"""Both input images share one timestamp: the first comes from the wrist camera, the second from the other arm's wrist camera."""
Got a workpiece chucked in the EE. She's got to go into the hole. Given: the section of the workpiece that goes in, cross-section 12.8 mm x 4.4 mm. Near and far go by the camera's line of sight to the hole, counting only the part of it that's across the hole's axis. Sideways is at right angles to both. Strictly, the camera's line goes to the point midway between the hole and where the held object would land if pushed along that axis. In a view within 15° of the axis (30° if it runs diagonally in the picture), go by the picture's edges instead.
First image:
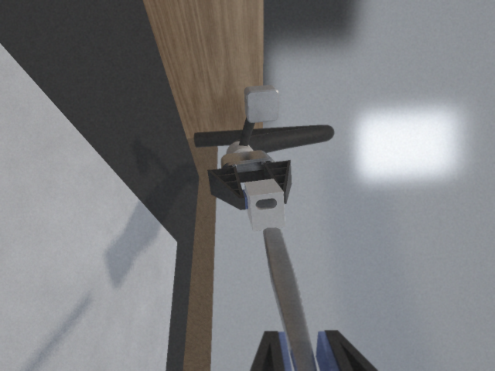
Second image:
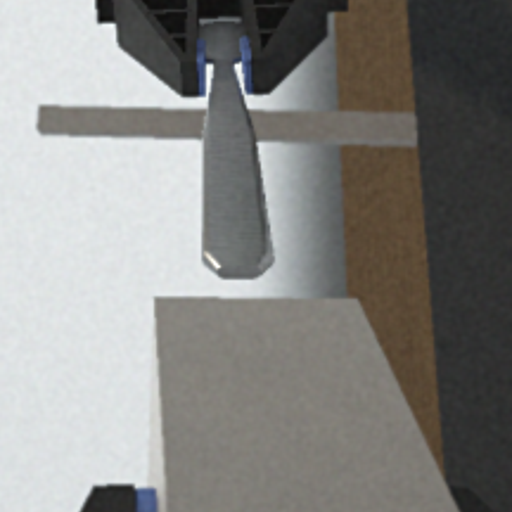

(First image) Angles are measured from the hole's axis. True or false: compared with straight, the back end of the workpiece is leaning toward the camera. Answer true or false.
true
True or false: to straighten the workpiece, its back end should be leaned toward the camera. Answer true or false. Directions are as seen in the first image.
false
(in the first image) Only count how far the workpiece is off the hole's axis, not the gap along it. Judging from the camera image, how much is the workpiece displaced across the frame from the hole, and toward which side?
4 mm toward the left
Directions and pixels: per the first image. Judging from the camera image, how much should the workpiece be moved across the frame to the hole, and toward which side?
4 mm toward the right
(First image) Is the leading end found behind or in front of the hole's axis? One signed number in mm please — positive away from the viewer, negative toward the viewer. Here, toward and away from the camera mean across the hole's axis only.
6
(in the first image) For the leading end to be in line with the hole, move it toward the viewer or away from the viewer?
Toward
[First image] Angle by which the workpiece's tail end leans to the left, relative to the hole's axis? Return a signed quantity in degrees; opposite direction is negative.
5
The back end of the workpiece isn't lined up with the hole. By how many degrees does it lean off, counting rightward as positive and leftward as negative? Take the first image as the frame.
-5°
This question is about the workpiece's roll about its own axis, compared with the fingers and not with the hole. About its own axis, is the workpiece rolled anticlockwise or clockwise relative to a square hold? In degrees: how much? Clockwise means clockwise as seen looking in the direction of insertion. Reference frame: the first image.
0°
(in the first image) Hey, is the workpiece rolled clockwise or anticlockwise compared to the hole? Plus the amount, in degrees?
6° clockwise
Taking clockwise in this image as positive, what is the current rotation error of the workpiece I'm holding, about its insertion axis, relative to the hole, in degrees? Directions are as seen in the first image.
+6°
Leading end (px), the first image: [271, 229]
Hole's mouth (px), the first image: [266, 204]
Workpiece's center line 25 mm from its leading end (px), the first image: [276, 247]
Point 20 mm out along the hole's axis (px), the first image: [271, 214]
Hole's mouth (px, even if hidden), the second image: [256, 351]
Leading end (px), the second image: [238, 272]
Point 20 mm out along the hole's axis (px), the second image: [236, 268]
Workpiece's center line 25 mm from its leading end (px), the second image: [233, 200]
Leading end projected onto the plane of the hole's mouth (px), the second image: [268, 393]
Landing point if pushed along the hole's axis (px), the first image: [264, 212]
